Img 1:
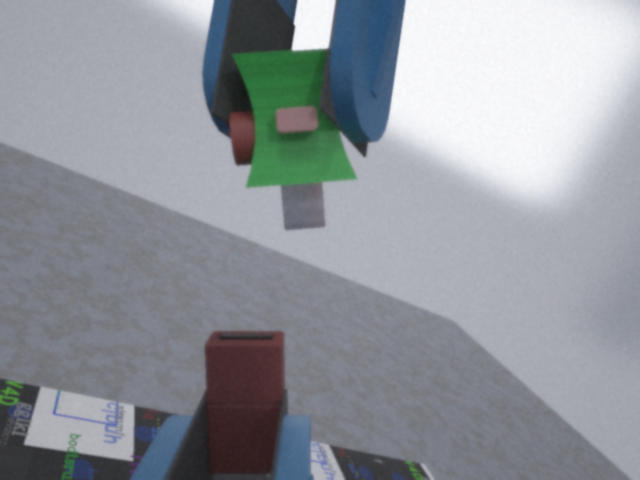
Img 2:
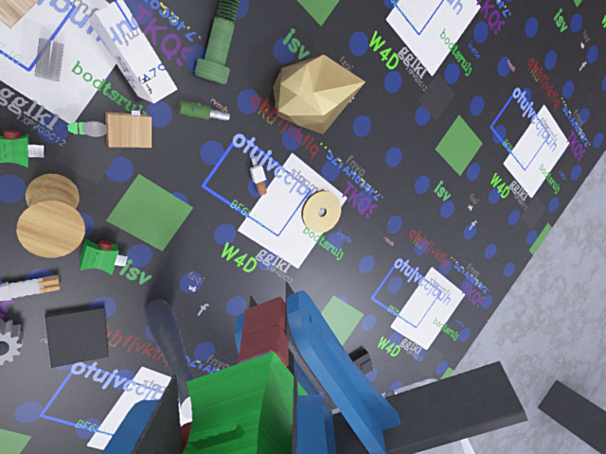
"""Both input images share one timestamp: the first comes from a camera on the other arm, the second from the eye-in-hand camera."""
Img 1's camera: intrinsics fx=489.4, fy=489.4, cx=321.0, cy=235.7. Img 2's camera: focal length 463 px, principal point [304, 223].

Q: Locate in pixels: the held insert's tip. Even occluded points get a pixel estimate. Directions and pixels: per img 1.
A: [305, 228]

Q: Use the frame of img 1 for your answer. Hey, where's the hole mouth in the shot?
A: [245, 336]

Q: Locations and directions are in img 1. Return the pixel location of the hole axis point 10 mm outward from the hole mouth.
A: [244, 279]

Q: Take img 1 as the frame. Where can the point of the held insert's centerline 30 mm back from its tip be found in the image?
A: [292, 72]

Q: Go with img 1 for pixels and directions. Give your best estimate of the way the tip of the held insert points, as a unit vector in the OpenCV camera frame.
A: [0.07, 0.98, 0.16]

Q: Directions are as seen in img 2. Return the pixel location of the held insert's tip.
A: [258, 357]

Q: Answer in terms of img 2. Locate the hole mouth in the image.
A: [262, 366]

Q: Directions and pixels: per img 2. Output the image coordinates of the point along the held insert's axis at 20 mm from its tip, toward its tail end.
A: [243, 442]

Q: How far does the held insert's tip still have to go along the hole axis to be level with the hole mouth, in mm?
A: 15.9 mm

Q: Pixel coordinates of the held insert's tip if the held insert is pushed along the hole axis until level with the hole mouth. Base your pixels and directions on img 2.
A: [262, 309]

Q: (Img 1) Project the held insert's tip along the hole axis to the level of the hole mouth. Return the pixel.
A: [305, 304]

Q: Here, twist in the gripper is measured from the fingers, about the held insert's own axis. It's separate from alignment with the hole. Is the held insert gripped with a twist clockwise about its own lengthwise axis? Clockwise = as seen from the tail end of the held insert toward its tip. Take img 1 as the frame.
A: No

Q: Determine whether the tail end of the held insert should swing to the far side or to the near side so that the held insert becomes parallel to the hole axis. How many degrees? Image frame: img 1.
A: Near side, 0.8 degrees

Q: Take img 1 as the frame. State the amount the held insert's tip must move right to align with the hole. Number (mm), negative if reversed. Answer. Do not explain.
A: -11.2

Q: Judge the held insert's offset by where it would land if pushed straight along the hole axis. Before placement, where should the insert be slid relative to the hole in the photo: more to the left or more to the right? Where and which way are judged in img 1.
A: It should be slid more to the left.

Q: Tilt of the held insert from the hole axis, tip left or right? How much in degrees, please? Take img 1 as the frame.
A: Right, 4.2 degrees

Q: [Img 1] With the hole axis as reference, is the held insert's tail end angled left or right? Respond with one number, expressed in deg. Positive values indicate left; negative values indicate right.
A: 4.2

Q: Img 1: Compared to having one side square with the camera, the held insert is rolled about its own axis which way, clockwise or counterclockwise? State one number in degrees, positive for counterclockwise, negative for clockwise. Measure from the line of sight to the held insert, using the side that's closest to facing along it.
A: 0.3

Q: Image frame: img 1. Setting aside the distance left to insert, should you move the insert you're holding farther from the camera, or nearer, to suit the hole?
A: Nearer

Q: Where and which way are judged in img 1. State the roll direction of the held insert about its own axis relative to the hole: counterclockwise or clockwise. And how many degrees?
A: Counterclockwise, 2.9 degrees
